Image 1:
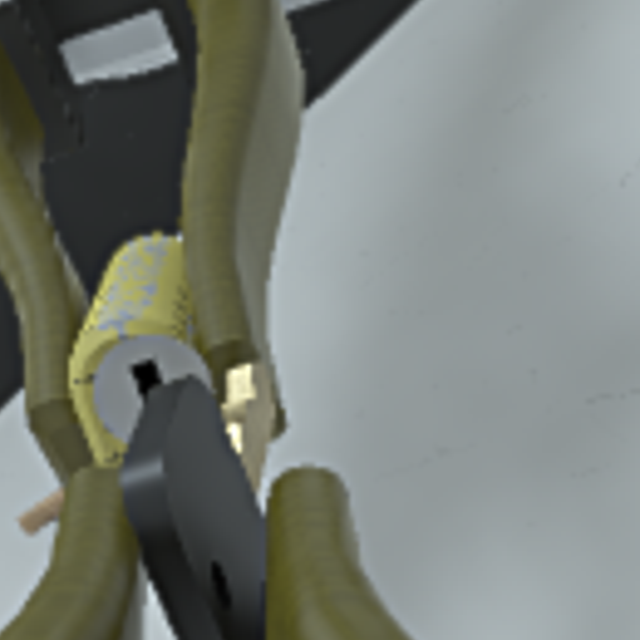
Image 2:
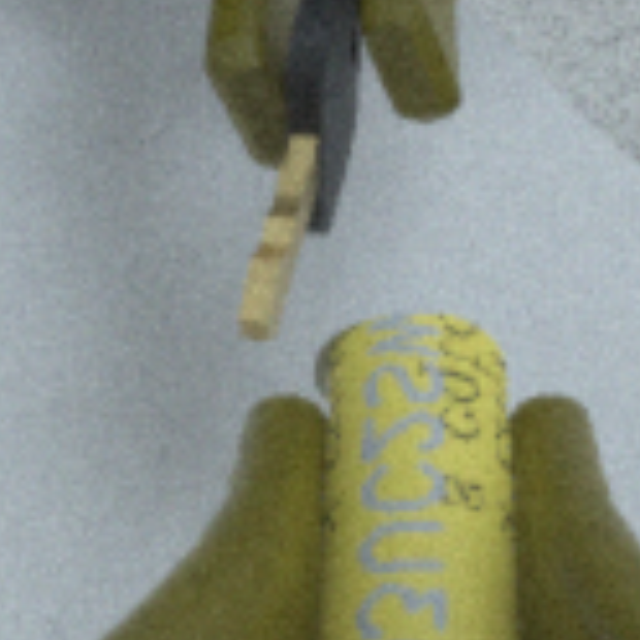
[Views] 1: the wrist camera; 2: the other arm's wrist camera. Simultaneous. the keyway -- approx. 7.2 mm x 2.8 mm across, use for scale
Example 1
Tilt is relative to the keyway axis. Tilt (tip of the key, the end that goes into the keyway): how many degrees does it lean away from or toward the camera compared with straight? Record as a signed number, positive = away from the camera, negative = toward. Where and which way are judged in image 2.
-3°
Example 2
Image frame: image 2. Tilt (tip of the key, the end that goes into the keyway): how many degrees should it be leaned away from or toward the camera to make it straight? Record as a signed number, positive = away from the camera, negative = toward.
3°
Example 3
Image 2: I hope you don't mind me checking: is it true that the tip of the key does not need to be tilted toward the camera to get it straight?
Yes
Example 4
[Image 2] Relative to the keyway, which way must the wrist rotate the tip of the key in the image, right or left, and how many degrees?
Right, 7 degrees
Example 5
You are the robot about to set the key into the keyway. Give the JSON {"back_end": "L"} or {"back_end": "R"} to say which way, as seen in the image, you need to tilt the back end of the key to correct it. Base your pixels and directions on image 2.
{"back_end": "L"}
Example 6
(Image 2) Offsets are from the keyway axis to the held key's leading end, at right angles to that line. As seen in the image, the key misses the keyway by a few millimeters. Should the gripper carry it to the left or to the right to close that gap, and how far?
To the right, 11.5 mm
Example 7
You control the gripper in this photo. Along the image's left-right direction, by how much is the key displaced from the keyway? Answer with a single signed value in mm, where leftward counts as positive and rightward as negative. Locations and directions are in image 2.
+11.5 mm
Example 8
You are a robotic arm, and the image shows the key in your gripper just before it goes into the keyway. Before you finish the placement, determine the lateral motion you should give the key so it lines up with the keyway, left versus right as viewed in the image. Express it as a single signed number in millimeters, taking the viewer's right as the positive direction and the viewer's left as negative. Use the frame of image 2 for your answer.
+11.5 mm
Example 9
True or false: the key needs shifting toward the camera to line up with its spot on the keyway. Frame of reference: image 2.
True
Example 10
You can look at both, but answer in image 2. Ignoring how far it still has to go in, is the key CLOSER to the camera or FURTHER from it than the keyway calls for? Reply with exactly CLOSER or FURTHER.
FURTHER
